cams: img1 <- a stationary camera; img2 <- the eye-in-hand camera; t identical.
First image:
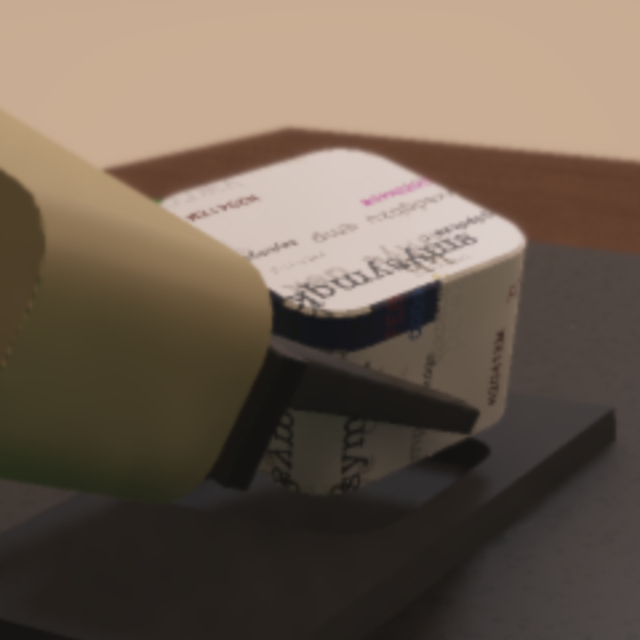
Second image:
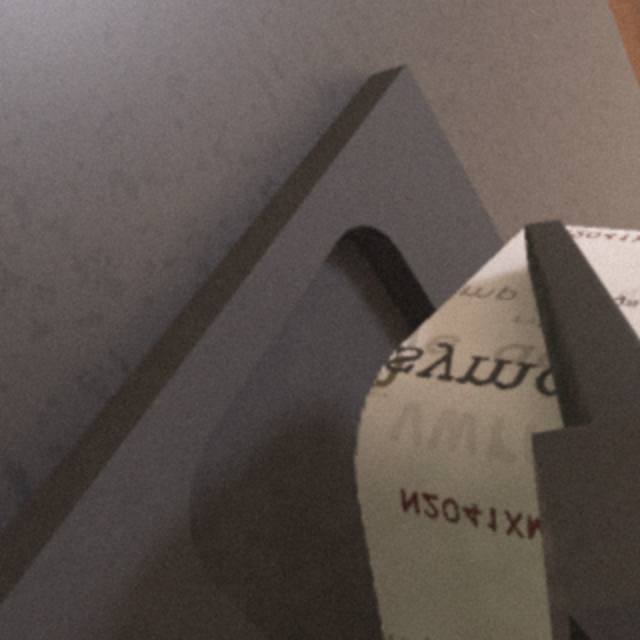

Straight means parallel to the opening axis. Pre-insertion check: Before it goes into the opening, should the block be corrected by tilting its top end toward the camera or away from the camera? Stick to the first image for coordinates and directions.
Its top end should be tilted 13.8° away from the camera.
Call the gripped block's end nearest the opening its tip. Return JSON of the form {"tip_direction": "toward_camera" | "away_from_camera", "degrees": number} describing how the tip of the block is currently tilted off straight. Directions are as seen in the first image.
{"tip_direction": "away_from_camera", "degrees": 13.8}
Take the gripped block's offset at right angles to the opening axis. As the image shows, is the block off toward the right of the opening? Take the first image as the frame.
Yes
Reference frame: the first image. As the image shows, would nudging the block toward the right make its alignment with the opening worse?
Yes
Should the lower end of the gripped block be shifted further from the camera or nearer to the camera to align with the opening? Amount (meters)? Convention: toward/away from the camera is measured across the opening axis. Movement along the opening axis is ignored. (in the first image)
0.001 m further
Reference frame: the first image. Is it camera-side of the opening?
Yes.
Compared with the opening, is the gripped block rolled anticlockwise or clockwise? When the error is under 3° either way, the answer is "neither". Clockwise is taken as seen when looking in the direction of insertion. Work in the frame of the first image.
Clockwise
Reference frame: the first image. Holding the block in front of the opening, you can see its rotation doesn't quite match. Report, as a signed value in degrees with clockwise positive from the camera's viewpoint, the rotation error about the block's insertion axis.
+16.1 degrees
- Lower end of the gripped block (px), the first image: [327, 396]
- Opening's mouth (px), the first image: [320, 467]
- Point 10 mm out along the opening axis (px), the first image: [317, 422]
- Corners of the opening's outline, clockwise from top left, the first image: [122, 493], [283, 407], [509, 442], [366, 543]
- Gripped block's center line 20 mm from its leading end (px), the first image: [333, 311]
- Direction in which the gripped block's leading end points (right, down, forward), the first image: [-0.05, 0.88, 0.48]
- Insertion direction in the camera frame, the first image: [0.06, 0.96, 0.26]
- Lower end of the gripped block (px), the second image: [487, 462]
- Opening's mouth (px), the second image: [386, 466]
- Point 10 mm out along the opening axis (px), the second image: [444, 460]
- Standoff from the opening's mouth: 0.016 m
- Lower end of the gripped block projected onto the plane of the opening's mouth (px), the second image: [395, 471]
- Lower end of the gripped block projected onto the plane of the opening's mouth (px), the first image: [331, 467]
